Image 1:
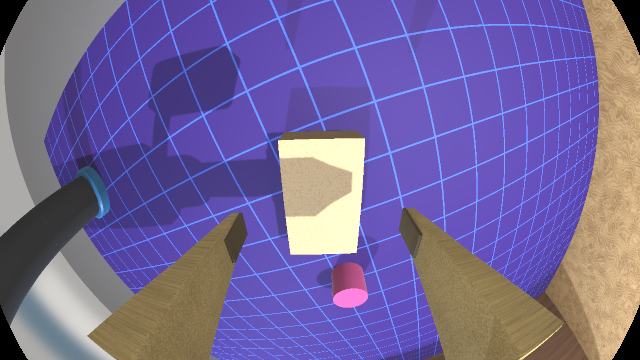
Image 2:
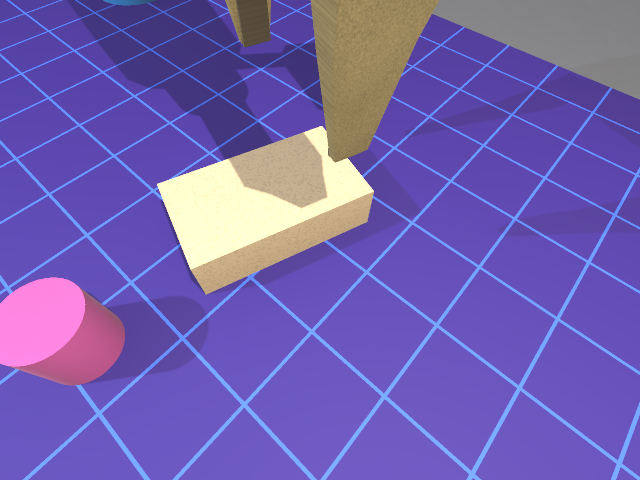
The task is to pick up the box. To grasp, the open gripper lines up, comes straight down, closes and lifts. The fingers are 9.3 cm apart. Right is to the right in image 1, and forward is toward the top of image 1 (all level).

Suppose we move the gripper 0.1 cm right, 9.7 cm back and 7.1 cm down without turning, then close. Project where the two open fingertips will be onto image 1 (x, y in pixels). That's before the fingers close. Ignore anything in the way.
[280, 256] and [363, 254]

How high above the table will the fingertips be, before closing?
2.2 cm

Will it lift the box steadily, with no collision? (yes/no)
no

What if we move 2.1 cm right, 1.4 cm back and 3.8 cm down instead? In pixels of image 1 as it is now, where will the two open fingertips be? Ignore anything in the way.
[288, 210] and [405, 205]

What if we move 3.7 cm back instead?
[255, 265] and [389, 262]
